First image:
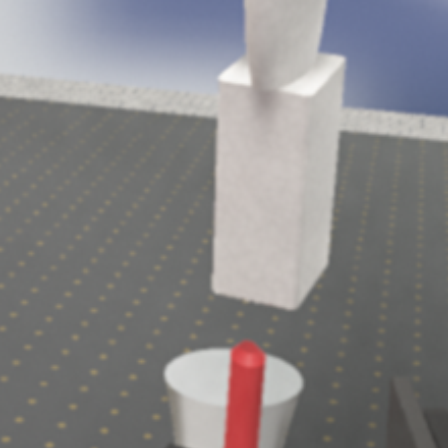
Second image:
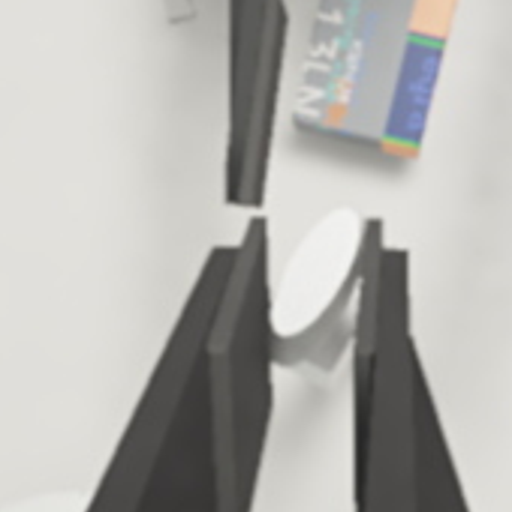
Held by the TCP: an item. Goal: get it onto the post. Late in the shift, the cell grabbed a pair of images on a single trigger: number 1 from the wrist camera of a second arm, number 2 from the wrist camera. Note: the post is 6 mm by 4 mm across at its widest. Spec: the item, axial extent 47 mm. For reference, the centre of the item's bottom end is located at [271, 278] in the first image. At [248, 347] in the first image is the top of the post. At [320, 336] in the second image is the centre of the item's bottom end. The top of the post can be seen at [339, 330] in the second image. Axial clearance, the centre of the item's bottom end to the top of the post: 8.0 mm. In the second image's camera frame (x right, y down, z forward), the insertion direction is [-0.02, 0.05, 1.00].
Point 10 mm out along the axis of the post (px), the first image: [255, 262]
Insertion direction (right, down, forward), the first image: [-0.07, 0.90, 0.44]
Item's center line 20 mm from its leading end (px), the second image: [319, 313]
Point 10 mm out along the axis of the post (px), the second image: [335, 332]
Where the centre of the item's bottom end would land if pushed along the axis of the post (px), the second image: [324, 334]
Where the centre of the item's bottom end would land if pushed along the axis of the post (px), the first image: [265, 345]
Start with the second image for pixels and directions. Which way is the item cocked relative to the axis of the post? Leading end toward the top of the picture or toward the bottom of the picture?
Down
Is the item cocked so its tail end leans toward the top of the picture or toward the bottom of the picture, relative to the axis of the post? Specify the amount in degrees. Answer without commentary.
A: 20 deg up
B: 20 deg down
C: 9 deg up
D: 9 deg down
C
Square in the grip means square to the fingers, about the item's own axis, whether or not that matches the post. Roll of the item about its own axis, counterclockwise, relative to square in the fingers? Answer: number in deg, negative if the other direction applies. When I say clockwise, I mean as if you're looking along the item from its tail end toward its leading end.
-28
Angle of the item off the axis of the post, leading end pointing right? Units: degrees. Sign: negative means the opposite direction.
-3
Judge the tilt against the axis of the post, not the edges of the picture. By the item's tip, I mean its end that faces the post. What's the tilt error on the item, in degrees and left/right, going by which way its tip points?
3° left
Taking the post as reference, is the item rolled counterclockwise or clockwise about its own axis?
Clockwise
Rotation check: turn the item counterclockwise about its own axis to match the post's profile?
Yes
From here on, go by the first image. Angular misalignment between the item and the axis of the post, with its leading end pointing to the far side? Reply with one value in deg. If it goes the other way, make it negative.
9
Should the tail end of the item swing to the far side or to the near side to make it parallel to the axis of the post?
Far side
